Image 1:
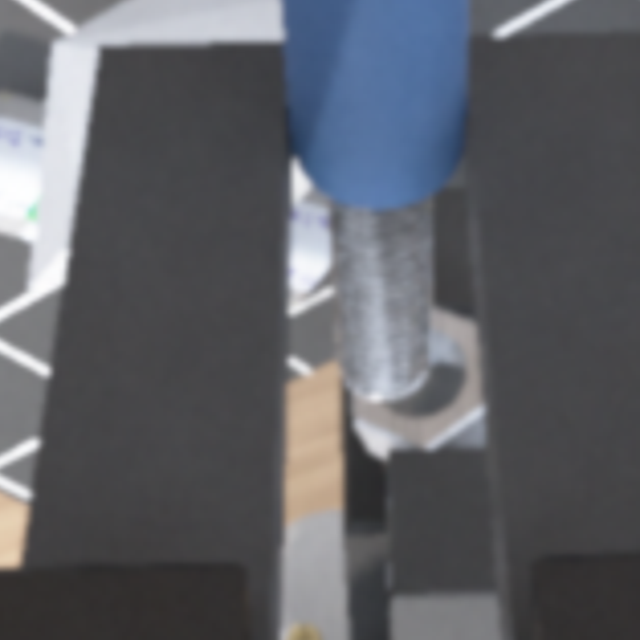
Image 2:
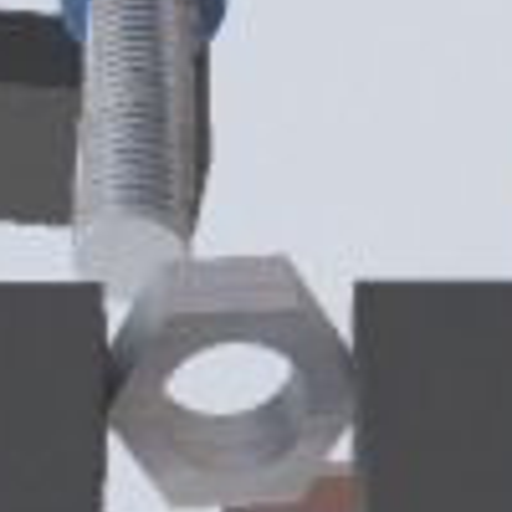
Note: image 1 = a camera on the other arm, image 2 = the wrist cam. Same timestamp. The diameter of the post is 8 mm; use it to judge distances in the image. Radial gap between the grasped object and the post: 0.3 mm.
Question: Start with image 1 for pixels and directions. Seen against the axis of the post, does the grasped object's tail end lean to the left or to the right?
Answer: right
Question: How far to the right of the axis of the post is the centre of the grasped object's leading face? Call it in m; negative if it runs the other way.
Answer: 0.0032
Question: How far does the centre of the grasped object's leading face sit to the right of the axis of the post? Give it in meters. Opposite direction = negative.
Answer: 0.0032
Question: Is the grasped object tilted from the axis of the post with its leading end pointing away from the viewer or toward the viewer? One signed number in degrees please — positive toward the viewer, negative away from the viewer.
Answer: 5
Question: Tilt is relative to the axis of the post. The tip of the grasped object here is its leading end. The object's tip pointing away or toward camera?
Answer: toward
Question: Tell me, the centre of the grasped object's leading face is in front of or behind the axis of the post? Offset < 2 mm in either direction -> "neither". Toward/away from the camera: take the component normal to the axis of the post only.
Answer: behind
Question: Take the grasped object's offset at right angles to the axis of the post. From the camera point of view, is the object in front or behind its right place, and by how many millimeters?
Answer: Behind, 6.1 mm
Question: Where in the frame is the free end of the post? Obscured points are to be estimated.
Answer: (383, 360)
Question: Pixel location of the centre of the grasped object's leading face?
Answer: (420, 373)
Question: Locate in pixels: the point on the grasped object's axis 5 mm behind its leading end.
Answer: (432, 396)
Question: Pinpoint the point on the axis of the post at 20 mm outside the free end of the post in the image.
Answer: (387, 478)
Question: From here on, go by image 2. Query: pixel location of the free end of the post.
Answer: (130, 260)
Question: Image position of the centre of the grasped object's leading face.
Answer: (223, 351)
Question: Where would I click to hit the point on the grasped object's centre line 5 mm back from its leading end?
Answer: (231, 394)
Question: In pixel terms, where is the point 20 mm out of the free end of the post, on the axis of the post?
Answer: (120, 487)
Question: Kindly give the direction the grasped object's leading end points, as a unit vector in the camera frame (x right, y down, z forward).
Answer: [-0.10, -0.40, 0.91]
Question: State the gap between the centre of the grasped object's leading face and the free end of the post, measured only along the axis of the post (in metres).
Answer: 0.0121
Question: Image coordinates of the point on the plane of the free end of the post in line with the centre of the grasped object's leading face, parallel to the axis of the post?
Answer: (223, 220)
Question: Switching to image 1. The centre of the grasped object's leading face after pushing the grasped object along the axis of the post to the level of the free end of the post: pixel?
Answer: (420, 297)
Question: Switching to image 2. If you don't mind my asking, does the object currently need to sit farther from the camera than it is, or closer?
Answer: farther
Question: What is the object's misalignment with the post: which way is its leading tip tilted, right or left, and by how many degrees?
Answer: Left, 5 degrees
